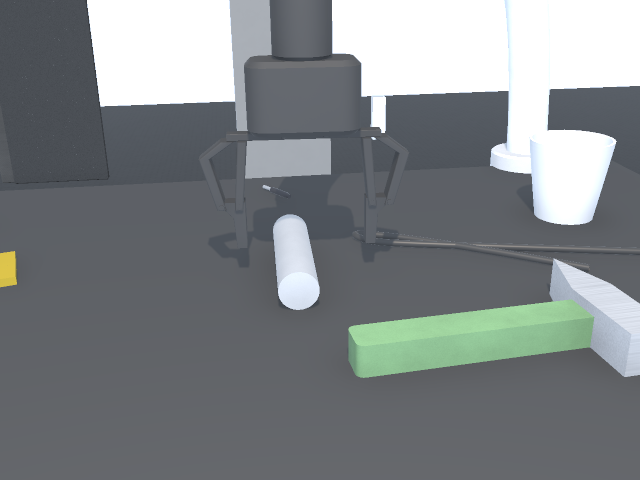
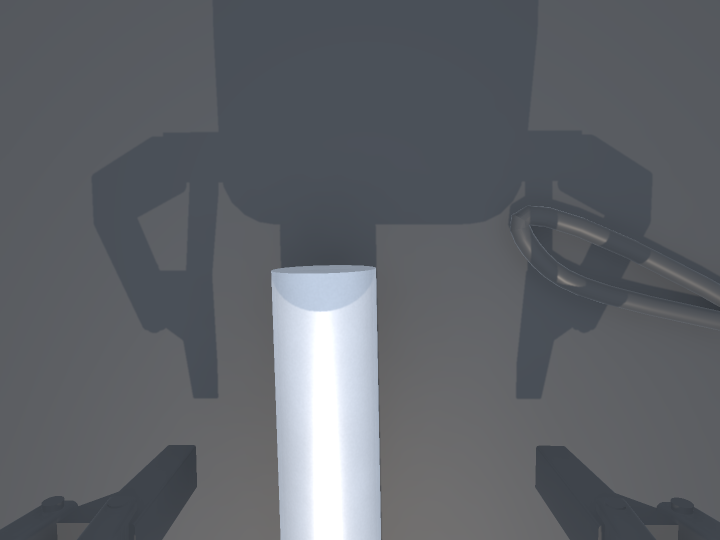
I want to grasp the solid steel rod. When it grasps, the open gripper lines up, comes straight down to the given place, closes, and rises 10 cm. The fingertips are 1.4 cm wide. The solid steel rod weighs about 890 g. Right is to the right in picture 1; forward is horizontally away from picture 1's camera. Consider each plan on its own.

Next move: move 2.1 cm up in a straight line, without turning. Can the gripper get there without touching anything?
Yes

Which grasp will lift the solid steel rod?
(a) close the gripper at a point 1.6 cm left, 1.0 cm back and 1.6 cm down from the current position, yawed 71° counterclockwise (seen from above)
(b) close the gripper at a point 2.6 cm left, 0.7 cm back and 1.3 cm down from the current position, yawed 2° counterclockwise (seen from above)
(b)

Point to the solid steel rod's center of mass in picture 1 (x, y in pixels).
(294, 257)

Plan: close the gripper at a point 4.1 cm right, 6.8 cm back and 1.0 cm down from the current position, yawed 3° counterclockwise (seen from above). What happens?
A finger hits the solid steel rod on the way in.

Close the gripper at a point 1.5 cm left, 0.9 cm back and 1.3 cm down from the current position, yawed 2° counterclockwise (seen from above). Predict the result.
It's held firmly, and lifts cleanly.

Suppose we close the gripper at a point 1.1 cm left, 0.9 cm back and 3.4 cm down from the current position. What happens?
A finger hits the table on the way in.
